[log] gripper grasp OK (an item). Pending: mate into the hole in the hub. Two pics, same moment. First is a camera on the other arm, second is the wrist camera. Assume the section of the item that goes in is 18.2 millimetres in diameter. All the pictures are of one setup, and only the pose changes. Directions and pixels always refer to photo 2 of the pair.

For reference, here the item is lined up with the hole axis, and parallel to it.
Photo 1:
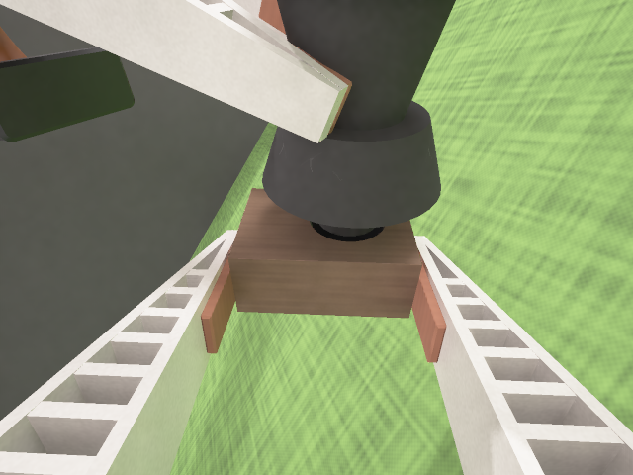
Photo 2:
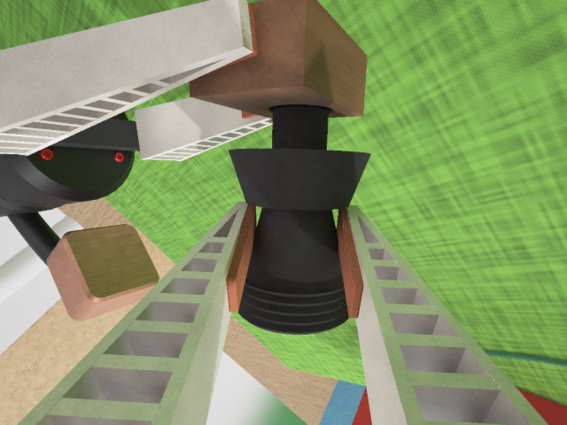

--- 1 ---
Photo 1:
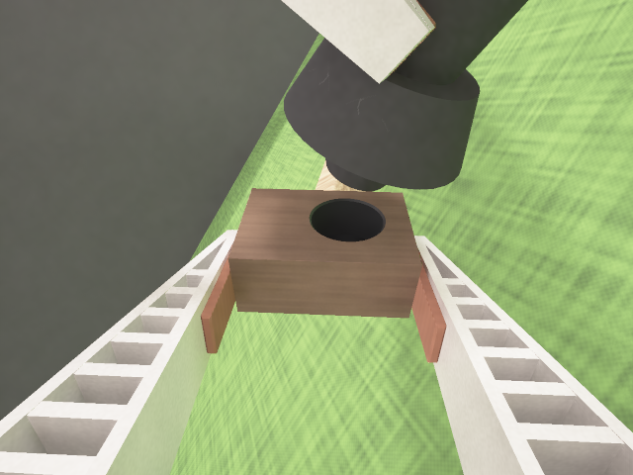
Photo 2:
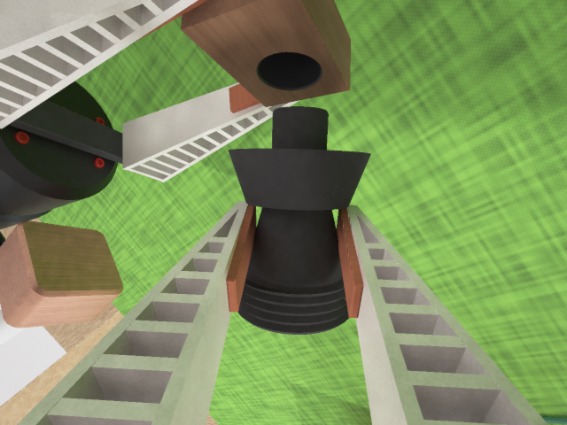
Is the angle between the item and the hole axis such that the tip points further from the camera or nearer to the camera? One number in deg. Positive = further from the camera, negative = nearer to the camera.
-17.5
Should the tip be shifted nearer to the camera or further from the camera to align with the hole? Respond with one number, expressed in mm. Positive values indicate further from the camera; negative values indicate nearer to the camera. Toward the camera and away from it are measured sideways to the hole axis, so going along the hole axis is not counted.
0.1
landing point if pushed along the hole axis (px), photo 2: (302, 73)
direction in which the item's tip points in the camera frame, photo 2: [0.03, -0.99, -0.16]

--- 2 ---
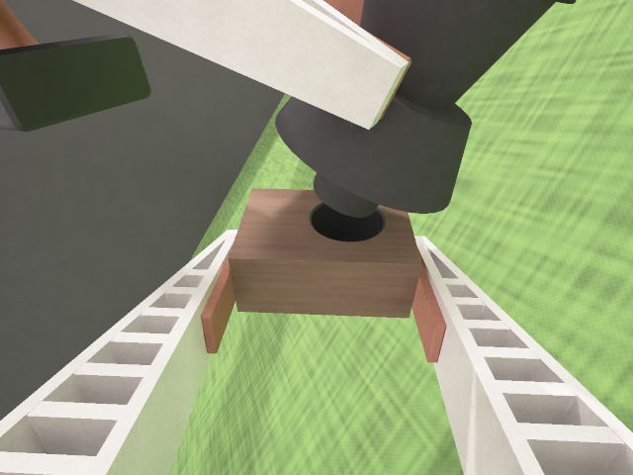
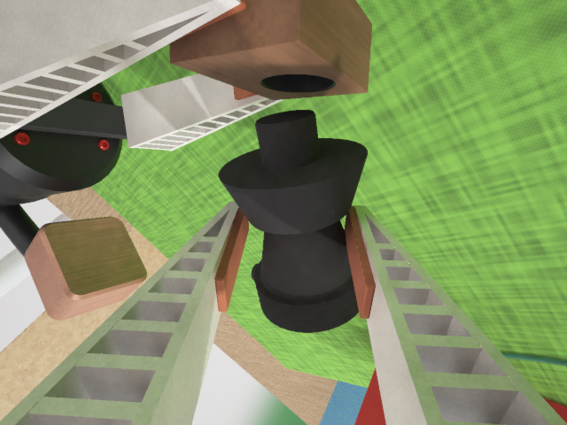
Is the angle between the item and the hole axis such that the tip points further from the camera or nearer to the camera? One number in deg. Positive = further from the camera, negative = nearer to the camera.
-18.4
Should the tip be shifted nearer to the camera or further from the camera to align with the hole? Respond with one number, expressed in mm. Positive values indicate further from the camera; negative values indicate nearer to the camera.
-0.1
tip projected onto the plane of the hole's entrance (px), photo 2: (285, 84)
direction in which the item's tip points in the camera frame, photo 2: [-0.16, -0.88, -0.45]

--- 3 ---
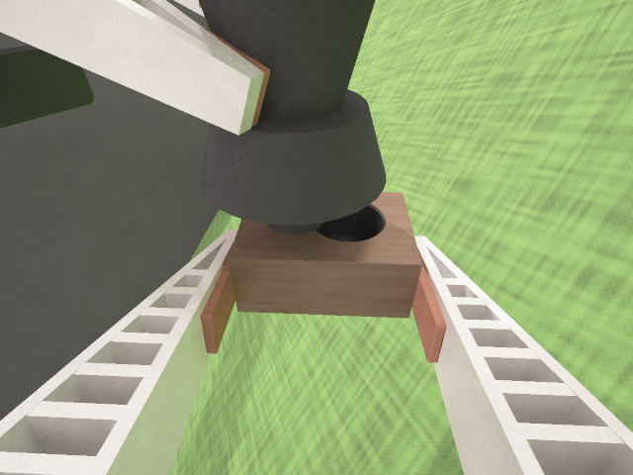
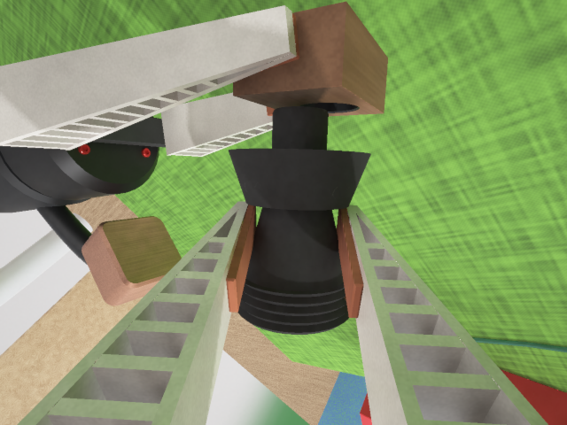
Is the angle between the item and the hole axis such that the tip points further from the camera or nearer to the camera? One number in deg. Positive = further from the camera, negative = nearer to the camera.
0.2
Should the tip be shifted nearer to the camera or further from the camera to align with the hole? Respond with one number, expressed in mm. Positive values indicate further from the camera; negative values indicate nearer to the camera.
11.9
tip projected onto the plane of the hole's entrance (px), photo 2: (300, 101)
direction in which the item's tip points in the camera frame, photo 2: [0.03, -0.99, -0.16]

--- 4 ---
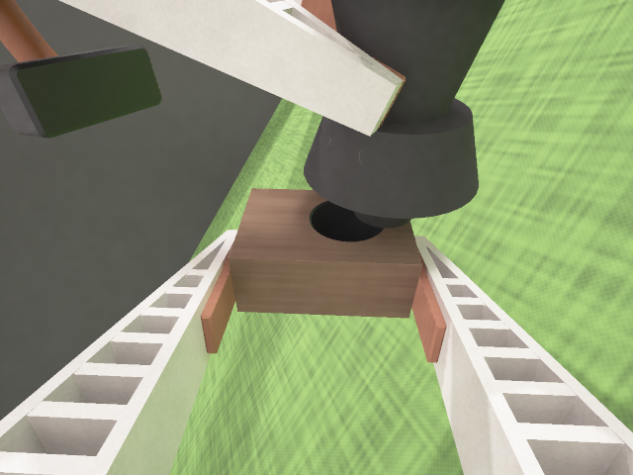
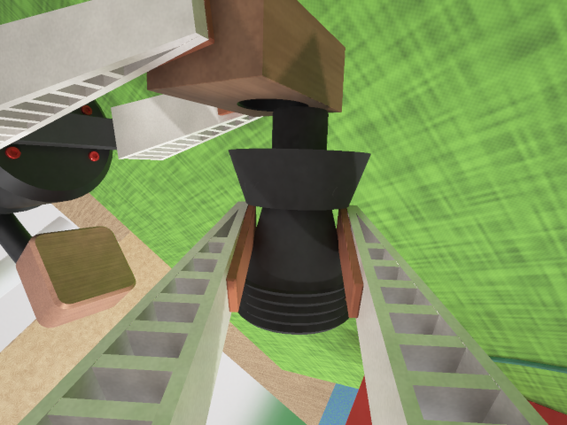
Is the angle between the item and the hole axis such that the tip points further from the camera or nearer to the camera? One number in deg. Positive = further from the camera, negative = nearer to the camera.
0.0
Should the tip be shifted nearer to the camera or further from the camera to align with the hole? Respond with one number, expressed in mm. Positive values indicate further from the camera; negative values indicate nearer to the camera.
-7.2
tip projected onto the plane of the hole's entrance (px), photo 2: (300, 110)
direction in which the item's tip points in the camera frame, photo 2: [0.03, -0.99, -0.16]

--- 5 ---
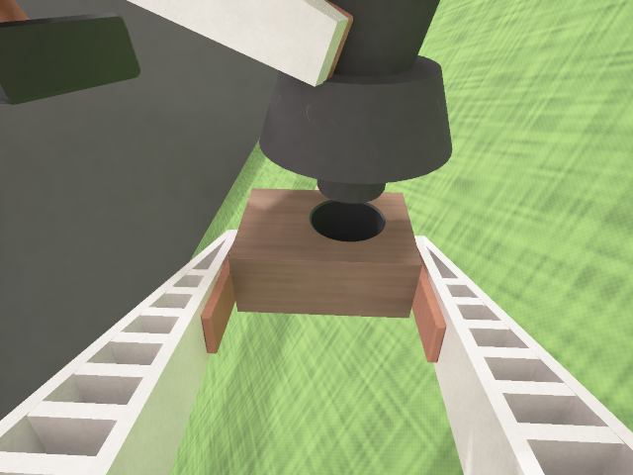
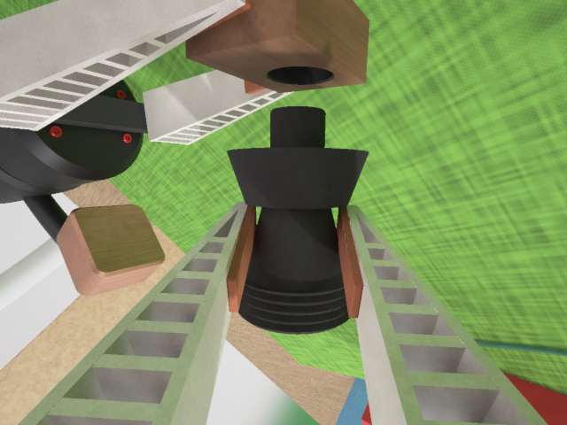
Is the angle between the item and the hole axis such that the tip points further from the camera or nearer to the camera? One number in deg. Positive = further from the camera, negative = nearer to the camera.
0.8
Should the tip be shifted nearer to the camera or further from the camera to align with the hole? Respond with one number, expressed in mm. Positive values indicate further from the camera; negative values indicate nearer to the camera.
-0.5
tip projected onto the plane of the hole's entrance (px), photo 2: (299, 76)
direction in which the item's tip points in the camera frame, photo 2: [0.01, -0.99, -0.15]
